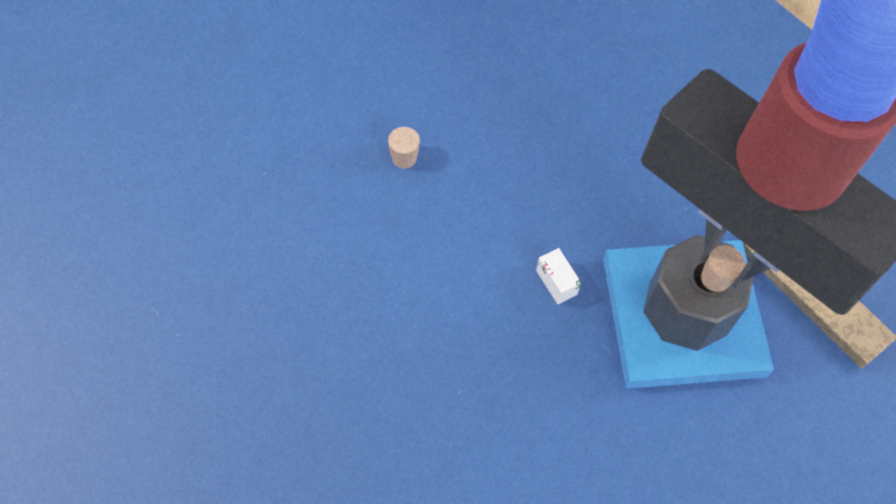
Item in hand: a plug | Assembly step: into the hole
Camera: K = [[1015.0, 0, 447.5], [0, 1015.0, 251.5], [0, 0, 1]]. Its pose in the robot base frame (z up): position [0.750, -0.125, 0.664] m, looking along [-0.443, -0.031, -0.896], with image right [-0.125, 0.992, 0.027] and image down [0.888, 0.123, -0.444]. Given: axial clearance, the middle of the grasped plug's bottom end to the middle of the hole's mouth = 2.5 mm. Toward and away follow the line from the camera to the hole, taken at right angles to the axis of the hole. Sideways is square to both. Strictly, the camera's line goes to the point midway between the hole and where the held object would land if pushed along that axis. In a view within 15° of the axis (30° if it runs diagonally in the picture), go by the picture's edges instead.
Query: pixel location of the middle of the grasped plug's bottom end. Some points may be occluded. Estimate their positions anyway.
(715, 278)
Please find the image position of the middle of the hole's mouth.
(710, 276)
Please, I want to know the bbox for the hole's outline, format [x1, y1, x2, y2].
[693, 261, 727, 292]
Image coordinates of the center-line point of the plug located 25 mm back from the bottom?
(726, 262)
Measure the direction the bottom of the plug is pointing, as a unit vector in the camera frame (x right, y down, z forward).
[-0.05, 0.44, 0.90]
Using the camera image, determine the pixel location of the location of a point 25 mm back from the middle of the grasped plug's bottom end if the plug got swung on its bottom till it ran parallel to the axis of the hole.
(726, 261)
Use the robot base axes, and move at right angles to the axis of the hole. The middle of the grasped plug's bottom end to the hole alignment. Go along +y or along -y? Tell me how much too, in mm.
-y, 3 mm
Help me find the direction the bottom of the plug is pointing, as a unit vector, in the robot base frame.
[0.00, -0.02, -1.00]
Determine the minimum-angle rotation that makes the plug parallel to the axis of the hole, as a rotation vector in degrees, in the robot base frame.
[1, 0, 0]
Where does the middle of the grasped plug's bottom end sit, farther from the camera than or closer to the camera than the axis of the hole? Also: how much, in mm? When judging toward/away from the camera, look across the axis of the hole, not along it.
Closer, 1 mm
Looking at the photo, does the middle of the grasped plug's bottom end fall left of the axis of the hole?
No
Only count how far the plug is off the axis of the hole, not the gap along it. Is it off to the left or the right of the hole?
right
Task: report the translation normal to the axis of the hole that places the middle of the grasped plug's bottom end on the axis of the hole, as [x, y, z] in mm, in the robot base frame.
[-2.1, -2.6, 0.0]
